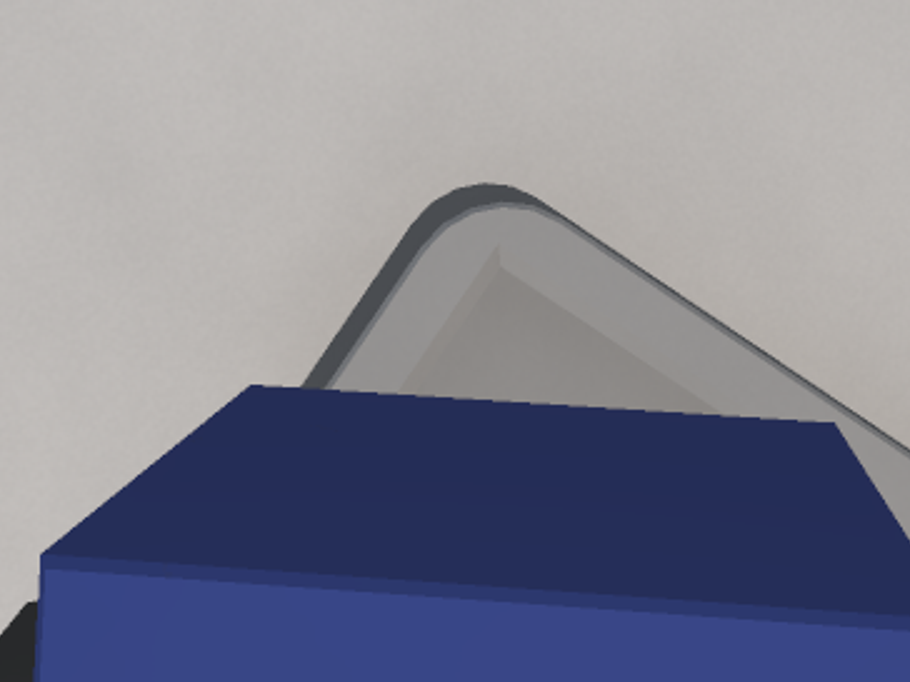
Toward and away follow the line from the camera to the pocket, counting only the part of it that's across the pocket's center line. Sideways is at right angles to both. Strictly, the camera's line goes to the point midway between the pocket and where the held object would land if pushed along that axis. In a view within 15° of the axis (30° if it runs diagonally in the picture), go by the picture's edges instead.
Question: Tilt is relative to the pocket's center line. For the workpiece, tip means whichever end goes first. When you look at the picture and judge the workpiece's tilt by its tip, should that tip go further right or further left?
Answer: The tip should go further left.

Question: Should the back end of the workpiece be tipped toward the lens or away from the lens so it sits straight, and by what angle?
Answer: Away from the lens, 7°

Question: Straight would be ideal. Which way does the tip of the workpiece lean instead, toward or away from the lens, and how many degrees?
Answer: Away from the lens, 7°

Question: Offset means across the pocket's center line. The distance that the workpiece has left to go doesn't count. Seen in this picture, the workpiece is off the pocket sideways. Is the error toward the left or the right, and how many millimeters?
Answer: Toward the left, 8.6 mm

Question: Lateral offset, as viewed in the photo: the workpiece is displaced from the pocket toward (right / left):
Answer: Left

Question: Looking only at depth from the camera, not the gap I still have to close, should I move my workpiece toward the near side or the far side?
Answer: Toward the far side.

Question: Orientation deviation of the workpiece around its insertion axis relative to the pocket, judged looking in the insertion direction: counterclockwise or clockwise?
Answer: counterclockwise
